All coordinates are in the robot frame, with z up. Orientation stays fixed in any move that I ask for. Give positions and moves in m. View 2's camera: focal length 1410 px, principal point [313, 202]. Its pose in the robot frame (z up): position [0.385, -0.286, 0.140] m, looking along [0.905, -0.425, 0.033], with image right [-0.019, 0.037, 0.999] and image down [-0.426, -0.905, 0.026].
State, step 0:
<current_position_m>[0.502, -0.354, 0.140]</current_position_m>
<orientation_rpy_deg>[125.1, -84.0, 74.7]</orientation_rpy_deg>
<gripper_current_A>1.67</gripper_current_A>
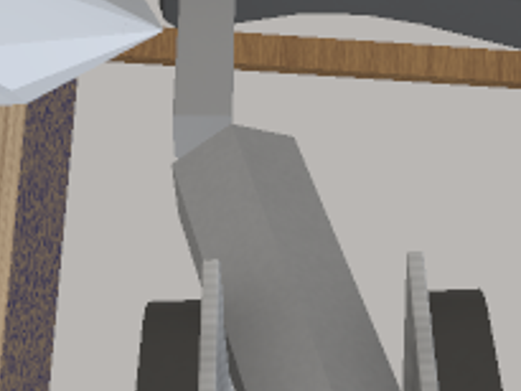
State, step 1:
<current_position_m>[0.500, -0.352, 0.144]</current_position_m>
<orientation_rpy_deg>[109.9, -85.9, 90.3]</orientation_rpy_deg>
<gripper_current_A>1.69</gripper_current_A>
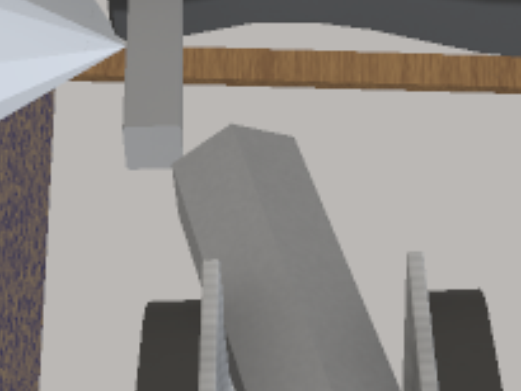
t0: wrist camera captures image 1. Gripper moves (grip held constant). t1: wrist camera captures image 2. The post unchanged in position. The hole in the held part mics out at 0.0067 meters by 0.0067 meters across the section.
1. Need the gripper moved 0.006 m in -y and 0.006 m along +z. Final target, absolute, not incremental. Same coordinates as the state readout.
[0.500, -0.358, 0.150]
